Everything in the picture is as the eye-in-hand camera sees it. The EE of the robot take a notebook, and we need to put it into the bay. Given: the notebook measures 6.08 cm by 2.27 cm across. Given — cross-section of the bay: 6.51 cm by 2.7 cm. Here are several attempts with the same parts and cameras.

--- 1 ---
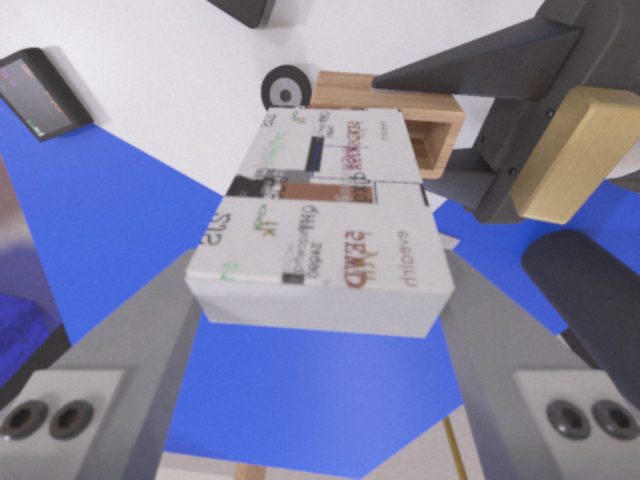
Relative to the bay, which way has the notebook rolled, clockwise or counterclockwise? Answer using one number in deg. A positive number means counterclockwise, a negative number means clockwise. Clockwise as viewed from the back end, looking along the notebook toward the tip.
3

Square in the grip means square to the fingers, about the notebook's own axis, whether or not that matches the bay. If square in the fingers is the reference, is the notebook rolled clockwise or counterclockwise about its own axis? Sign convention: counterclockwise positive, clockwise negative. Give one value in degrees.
0
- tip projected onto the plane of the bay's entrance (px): (334, 126)

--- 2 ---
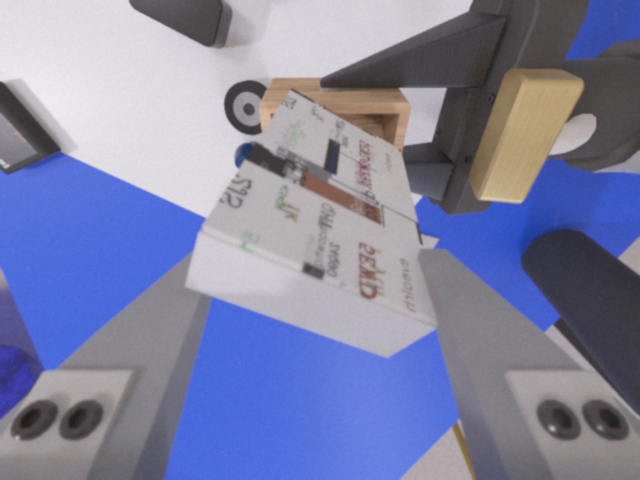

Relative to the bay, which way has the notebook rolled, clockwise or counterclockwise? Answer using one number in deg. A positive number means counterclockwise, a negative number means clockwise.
-26

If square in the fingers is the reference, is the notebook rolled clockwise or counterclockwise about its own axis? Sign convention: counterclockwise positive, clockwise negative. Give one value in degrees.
-26
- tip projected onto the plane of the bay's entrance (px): (337, 134)

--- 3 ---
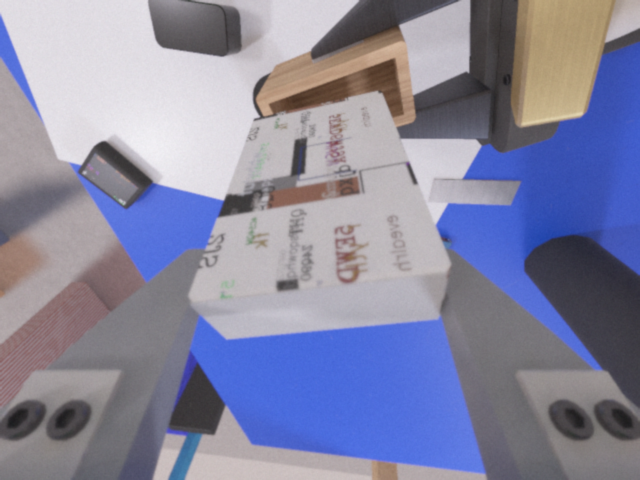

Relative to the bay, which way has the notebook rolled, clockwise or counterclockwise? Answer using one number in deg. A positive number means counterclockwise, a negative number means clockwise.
-8

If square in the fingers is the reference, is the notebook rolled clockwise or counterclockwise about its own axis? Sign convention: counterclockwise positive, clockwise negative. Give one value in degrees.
12
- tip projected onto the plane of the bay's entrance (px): (322, 115)

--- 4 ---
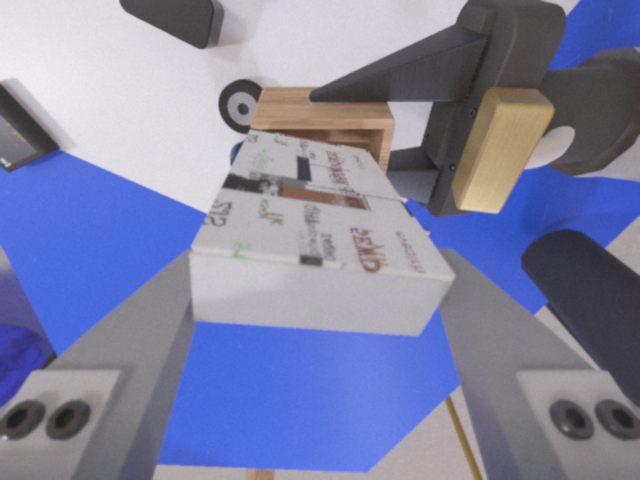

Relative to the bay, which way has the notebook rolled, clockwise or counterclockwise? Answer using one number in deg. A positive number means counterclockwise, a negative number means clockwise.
-12

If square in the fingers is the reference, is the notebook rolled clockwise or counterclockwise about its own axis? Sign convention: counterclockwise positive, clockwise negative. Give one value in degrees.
-12
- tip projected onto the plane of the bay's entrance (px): (307, 151)

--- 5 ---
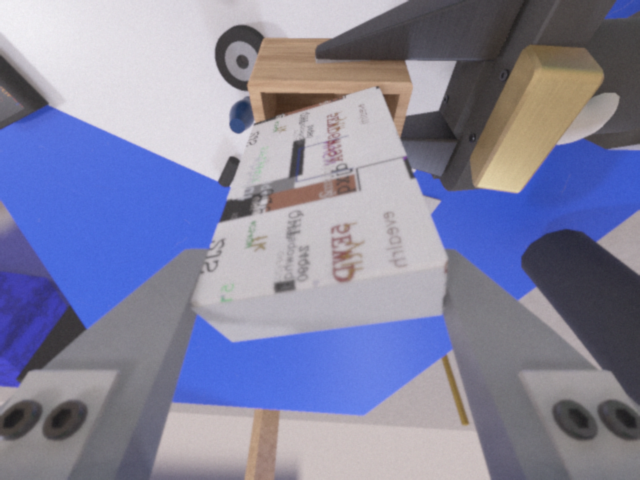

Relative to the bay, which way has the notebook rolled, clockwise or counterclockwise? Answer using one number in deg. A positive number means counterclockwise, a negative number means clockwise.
16

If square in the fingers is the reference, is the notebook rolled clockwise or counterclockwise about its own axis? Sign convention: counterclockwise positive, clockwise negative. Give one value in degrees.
16
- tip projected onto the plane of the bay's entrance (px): (320, 121)

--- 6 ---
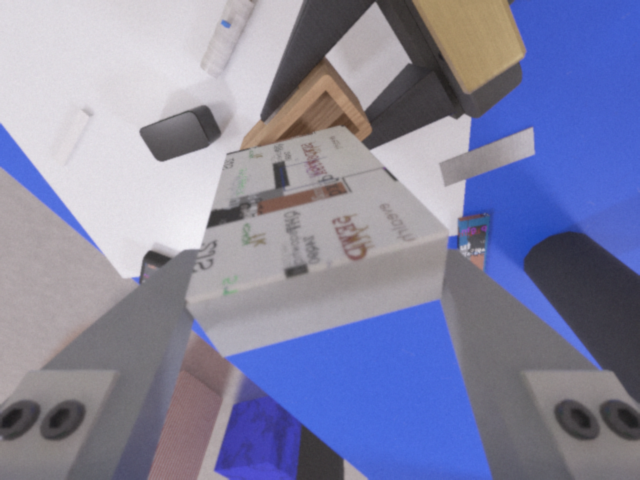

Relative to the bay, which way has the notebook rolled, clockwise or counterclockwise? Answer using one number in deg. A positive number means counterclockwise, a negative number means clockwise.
-33

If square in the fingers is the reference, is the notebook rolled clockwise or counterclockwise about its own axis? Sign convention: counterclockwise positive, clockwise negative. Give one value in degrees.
11
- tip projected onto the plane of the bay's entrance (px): (290, 153)

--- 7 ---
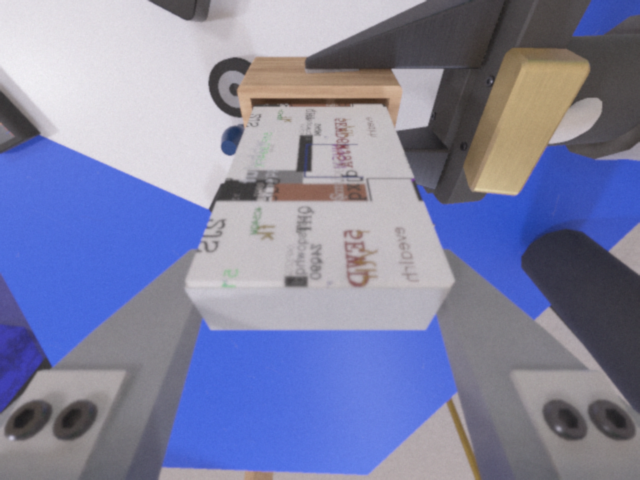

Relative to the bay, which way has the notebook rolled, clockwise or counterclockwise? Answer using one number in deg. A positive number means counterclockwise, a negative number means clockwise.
0

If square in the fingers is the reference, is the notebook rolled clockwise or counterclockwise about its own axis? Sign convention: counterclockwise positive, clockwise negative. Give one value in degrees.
0
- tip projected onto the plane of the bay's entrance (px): (320, 126)

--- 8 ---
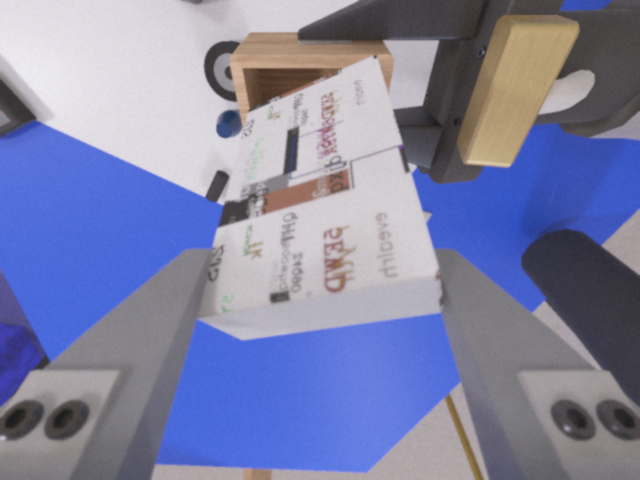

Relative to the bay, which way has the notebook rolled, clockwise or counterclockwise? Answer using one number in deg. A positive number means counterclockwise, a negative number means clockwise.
22

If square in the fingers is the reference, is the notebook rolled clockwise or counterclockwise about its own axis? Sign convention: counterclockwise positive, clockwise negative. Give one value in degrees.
22
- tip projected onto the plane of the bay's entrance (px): (317, 96)
